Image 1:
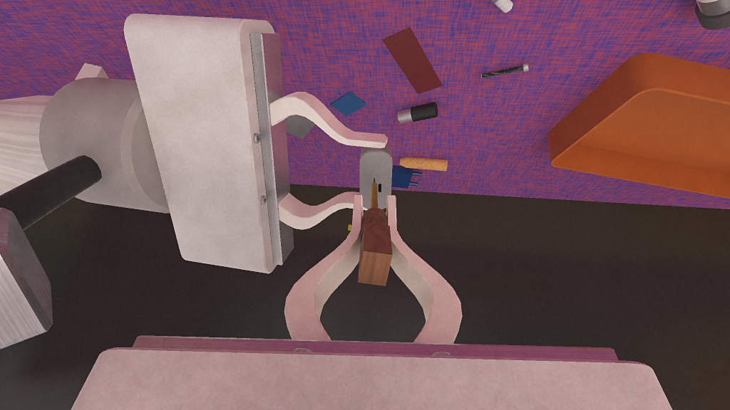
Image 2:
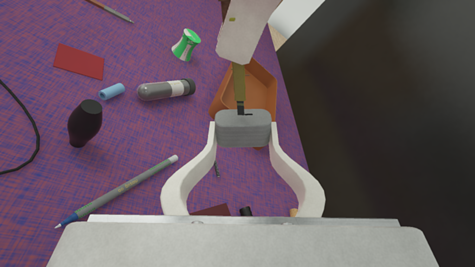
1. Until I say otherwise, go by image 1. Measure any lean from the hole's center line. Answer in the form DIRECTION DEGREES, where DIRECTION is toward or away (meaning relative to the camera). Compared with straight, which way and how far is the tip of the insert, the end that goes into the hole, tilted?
away 2

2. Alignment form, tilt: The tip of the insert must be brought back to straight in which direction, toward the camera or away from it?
The tip must be brought back 2° toward the camera.

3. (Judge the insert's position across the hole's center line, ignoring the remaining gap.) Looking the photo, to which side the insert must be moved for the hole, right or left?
Right

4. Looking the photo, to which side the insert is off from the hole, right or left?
Left

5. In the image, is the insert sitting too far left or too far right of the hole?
Left

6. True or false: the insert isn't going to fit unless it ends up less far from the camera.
False

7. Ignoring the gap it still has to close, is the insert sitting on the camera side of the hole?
Yes
